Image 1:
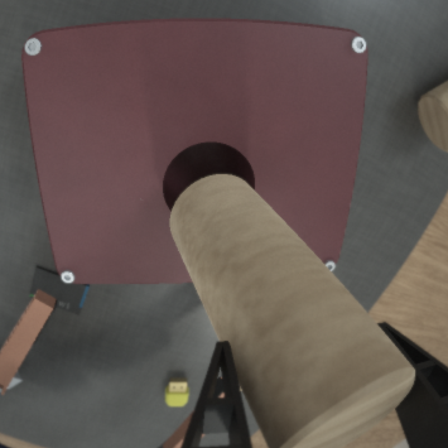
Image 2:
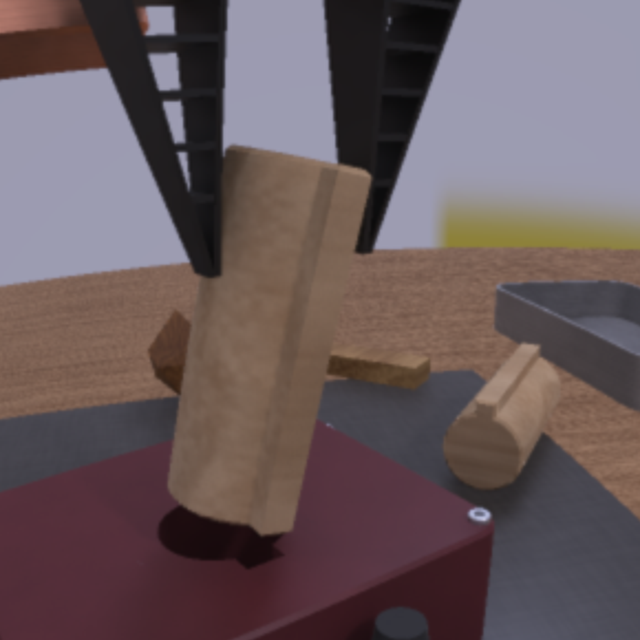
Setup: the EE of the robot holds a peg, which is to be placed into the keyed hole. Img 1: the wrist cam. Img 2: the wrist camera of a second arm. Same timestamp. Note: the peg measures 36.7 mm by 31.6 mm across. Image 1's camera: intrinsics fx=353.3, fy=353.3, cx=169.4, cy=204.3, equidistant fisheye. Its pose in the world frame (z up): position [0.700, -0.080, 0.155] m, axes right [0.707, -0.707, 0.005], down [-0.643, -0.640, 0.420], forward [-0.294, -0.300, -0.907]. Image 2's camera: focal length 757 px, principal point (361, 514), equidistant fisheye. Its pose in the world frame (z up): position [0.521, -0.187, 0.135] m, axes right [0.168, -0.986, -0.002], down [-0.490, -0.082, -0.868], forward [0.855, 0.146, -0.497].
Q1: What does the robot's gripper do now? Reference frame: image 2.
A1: Tilt the peg's rear end 14 deg left, pivoting on its leading end. Shift the peg 3.0 mm left and 5.2 mm to the far side. Then slide it straight in.
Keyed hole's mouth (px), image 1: (209, 187)
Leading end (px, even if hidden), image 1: (213, 215)
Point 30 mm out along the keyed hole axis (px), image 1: (220, 226)
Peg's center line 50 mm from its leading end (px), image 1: (283, 319)
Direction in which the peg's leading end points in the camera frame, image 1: [-0.23, -0.47, 0.85]
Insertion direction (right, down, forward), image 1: [0.00, -0.42, 0.91]
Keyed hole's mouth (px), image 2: (222, 524)
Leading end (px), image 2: (231, 495)
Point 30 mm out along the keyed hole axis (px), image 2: (211, 415)
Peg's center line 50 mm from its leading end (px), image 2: (269, 293)
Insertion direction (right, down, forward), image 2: [0.00, 0.87, 0.50]
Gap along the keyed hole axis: 10.6 mm
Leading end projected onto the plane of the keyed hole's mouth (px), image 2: (235, 533)
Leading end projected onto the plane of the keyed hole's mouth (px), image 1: (210, 202)
